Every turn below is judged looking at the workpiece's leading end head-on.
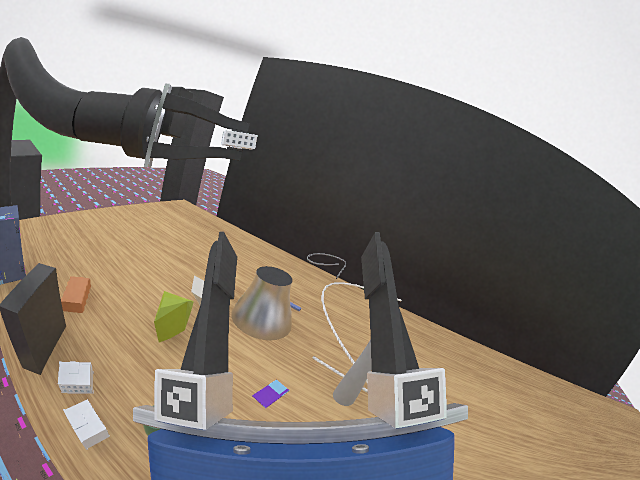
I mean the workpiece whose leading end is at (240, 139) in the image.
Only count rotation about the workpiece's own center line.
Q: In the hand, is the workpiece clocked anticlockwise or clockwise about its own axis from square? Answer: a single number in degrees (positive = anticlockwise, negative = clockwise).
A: 4.5
